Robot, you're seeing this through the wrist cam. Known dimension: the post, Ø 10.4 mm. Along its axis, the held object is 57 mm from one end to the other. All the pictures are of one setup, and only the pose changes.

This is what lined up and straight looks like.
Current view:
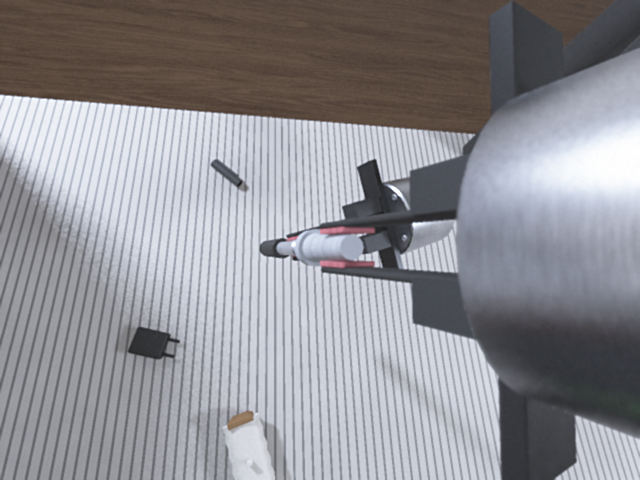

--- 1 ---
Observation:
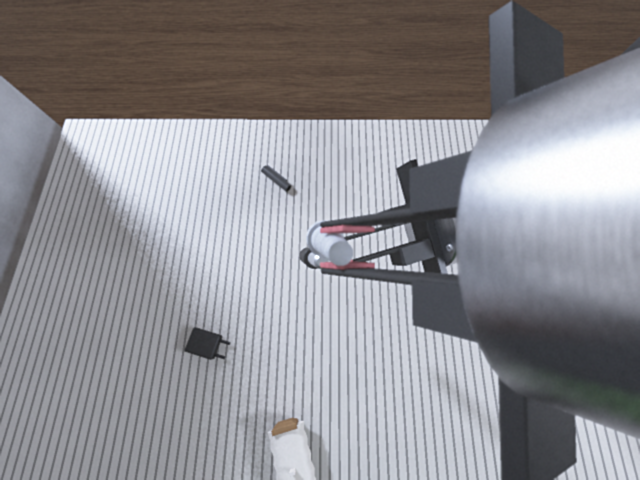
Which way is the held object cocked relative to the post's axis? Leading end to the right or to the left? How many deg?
0°

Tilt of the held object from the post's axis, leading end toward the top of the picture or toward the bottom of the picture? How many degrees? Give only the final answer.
8° up

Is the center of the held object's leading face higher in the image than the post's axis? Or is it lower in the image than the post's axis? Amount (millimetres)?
13.8 mm higher
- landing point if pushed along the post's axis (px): [321, 238]

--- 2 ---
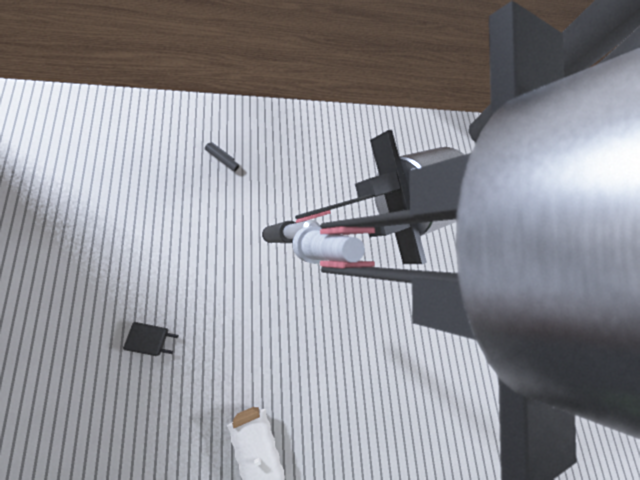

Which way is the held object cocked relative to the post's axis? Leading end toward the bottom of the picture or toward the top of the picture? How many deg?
2° up

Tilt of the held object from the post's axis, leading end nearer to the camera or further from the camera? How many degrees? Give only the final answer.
1° nearer

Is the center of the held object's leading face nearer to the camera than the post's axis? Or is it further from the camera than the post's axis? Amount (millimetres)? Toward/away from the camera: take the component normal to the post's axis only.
2.6 mm nearer
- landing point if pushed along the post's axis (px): [309, 244]

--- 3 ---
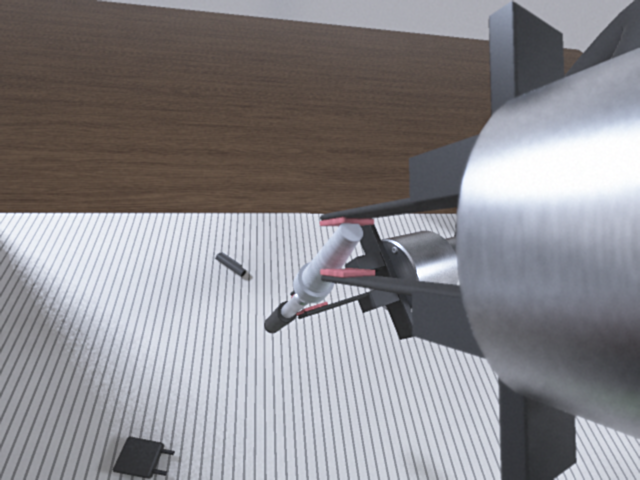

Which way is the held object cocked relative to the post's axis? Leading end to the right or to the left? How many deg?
2° left

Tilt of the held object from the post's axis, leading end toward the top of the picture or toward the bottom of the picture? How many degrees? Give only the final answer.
10° down

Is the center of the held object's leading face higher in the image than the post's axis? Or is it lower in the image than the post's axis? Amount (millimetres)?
0.2 mm lower
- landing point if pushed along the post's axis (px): [299, 297]

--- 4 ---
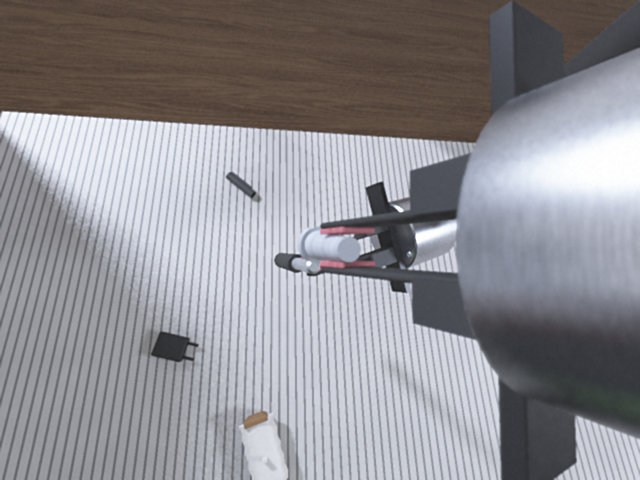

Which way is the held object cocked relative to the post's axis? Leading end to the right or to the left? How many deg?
1° right

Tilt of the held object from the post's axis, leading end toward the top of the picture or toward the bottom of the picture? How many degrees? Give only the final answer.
3° up

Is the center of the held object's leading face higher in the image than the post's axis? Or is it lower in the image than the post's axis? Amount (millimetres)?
15.5 mm higher
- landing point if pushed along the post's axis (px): [296, 245]

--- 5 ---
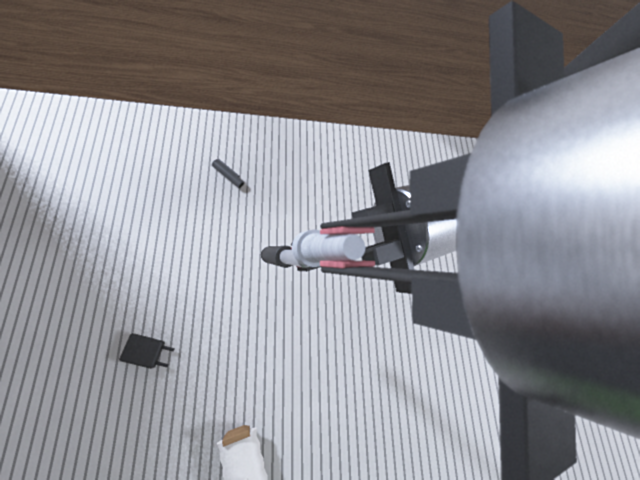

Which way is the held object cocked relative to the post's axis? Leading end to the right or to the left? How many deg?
2° left

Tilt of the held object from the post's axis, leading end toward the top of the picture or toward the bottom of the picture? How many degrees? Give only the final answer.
0°

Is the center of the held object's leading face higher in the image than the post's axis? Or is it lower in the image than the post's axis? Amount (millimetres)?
6.2 mm higher
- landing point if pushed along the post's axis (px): [305, 248]

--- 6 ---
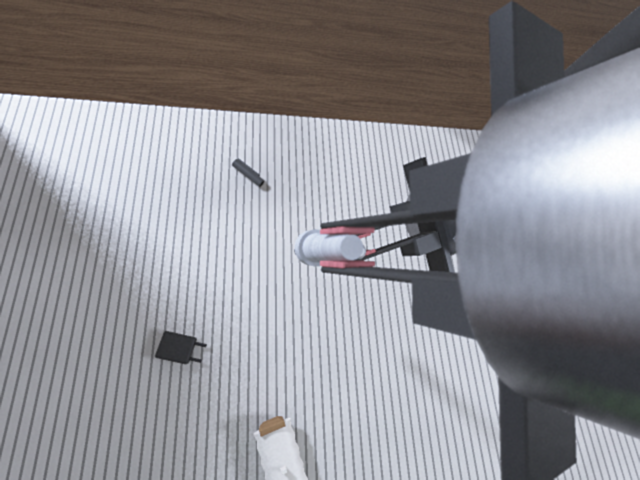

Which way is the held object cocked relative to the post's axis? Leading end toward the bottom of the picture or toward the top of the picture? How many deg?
0°

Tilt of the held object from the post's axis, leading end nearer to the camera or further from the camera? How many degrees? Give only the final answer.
0°

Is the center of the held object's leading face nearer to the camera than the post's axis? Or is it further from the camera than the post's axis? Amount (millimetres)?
33.3 mm nearer
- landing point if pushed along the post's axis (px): [307, 248]

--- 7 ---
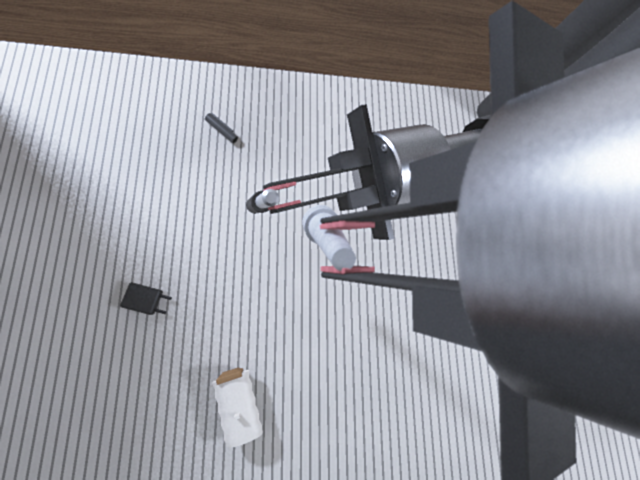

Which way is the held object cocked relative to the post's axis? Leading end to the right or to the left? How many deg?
5° right

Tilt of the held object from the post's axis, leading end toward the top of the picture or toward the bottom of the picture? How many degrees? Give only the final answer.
14° up

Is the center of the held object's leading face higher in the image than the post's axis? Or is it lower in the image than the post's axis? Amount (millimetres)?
14.5 mm lower
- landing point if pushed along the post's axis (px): [312, 221]
